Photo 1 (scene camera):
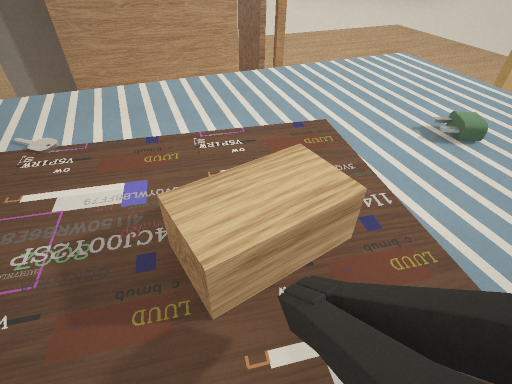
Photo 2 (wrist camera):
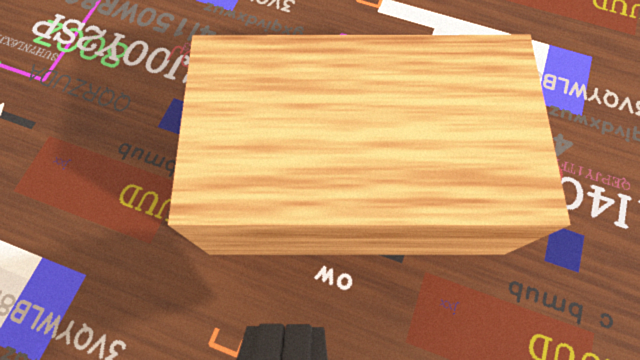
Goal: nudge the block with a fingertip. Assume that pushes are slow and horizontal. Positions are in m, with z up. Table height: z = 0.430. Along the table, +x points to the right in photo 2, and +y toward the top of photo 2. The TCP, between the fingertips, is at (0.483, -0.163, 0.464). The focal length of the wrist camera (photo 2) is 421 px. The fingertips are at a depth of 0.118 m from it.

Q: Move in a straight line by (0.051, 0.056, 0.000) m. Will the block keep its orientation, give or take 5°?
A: No.
